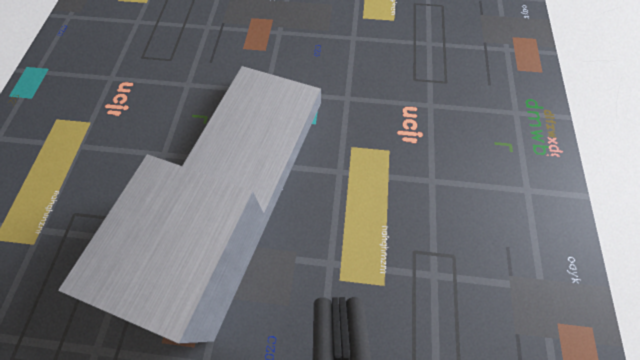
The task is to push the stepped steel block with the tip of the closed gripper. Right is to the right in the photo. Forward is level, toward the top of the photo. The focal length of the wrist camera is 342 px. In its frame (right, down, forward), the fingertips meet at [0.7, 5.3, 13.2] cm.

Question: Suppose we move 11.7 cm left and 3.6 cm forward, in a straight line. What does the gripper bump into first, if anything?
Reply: The stepped steel block

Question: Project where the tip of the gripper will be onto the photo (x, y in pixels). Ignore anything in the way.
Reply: [66, 227]

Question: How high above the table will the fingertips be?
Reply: 3.9 cm

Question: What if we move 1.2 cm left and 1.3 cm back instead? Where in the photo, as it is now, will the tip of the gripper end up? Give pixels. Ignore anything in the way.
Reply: [306, 356]

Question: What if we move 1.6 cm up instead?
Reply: [339, 315]

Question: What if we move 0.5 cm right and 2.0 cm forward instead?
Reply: [349, 264]

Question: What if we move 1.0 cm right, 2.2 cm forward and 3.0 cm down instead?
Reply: [354, 272]

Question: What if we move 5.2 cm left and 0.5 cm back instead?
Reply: [202, 333]
